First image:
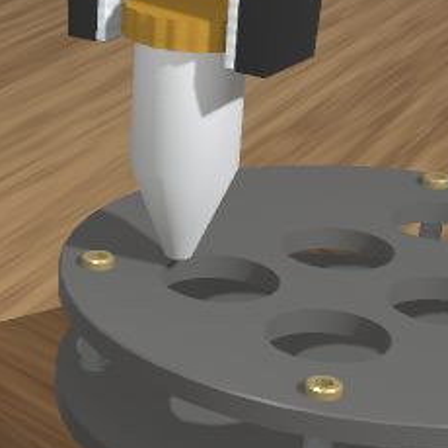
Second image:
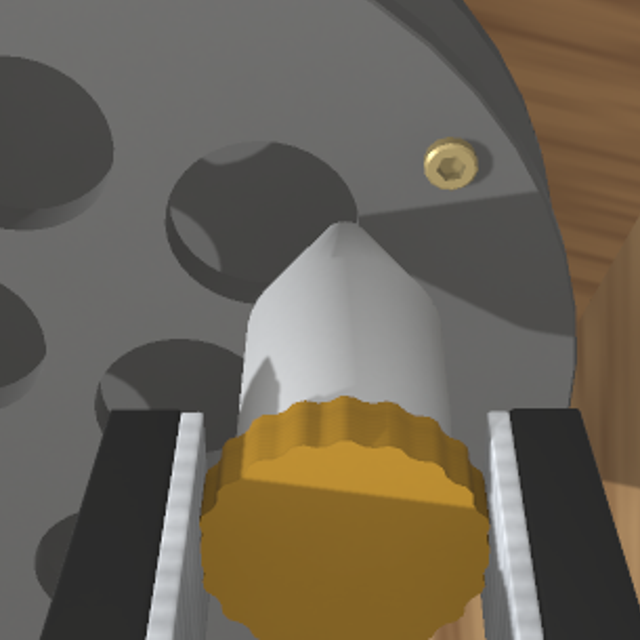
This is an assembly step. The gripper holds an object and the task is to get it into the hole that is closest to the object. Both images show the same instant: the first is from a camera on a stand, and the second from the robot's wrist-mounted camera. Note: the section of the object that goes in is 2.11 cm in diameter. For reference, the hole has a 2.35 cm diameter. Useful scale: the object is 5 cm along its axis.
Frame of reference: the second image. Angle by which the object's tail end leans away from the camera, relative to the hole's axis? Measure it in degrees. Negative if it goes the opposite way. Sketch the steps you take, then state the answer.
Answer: Tip at (345, 240)
30 mm back along its center line: (344, 405)
If it were straight, that would be at (344, 405)
The difference has a component of 0.0 px farther from the camera
At about 7.71 px/mm, that's 0.0 / 7.71 = 0.0 mm
Its tail end leans asin(0.0 / 30) = 0° that way
Final answer: 0
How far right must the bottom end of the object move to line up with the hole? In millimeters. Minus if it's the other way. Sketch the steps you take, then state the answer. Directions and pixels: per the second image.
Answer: Tip at (345, 240), hole at (262, 225)
Gap along the axis ≈ 2.2 mm
Pushed straight in, it lands at (345, 230)
Its miss has a component of 82.9 px right
Scale that way ≈ 8.25 px/mm
Offset = 82.9 / 8.25 = 10.0 mm
Final answer: -10.0
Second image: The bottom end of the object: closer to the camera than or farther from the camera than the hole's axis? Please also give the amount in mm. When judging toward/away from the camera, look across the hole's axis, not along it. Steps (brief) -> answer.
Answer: The second image: tip at (345, 240), hole at (262, 225)
The first image: tip at (178, 254), hole at (220, 278)
Let g be the gap along the axis, d the offset away from the second image's camera, and s the offset to the right in the second image
s ≈ 10.0 mm
In the second image it looks 0.8 mm out along the axis: 0.55 g + 0.83 d - 0.05 s = 0.8
In the first image it looks 4.0 mm out along the axis: 0.92 g + 0.33 d + 0.2 s = 4.0
Solving: g = 2.1 mm, d = 0.2 mm
Final answer: 0.2 mm farther
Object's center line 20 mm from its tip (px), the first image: (184, 157)
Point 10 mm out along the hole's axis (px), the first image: (223, 229)
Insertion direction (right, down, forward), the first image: [-0.05, 0.92, 0.40]
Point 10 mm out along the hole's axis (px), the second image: (257, 273)
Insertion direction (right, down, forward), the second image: [-0.01, -0.49, 0.87]
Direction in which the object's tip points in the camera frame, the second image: [-0.01, -0.49, 0.87]
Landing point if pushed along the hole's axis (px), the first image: (177, 264)
